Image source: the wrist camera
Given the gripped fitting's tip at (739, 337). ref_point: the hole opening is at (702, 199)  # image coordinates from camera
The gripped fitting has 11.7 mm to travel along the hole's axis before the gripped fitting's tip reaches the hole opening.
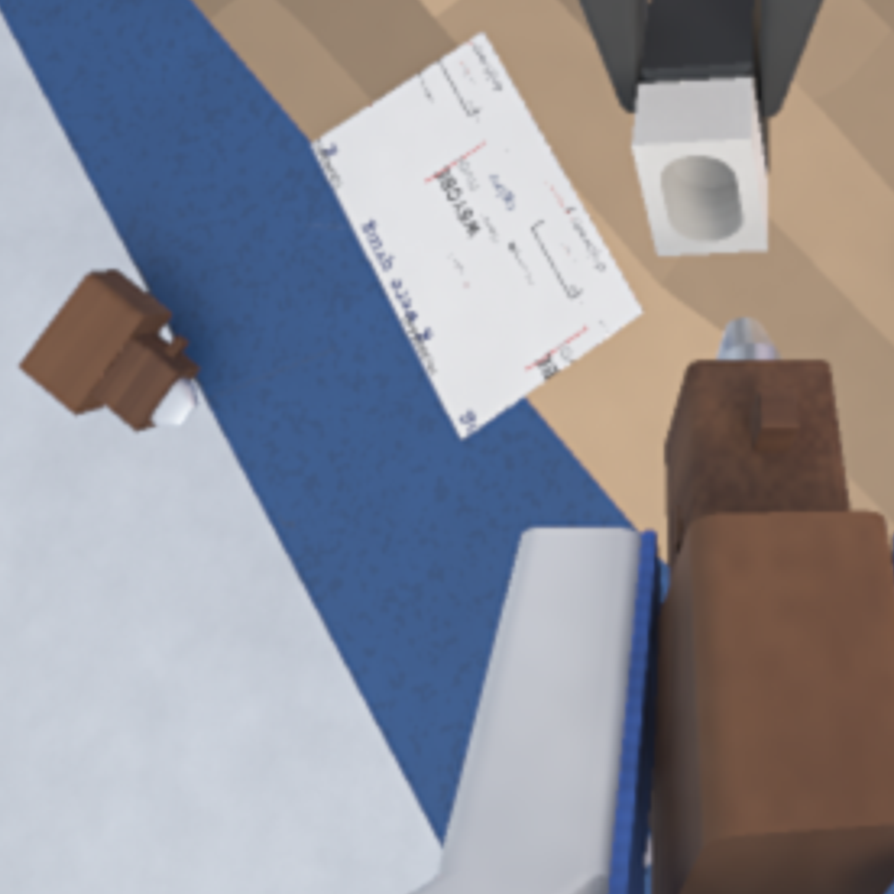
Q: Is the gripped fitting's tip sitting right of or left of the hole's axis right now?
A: Right
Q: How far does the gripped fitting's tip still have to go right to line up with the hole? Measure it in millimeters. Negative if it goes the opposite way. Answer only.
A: -4.3
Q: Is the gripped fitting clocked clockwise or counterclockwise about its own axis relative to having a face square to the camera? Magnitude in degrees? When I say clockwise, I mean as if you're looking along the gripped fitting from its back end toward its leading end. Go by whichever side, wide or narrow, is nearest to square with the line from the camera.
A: Clockwise, 13 deg
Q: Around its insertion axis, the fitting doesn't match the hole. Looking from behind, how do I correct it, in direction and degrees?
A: Counter-clockwise by 16°
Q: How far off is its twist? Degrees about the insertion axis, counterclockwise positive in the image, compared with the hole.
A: -16
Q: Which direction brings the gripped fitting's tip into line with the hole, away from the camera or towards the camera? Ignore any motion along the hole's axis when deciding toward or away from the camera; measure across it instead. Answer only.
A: Towards
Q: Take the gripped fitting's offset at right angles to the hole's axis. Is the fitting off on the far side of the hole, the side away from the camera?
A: Yes
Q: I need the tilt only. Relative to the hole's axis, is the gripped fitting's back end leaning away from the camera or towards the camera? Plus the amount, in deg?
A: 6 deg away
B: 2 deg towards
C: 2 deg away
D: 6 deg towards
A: C
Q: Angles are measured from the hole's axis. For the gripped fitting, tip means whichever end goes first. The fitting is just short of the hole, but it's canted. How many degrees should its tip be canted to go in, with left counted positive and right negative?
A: -6°
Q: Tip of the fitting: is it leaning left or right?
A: Left.
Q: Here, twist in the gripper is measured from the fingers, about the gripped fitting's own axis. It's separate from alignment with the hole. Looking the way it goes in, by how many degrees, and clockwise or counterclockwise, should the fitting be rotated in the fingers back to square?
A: It should be rotated 11° counterclockwise back to square.
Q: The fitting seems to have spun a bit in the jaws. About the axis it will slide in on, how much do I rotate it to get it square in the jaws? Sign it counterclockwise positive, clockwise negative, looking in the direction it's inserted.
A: 11°
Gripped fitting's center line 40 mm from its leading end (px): (783, 864)
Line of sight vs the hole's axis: 53 deg
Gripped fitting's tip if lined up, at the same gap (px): (695, 304)
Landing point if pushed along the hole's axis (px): (742, 232)
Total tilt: 6 deg
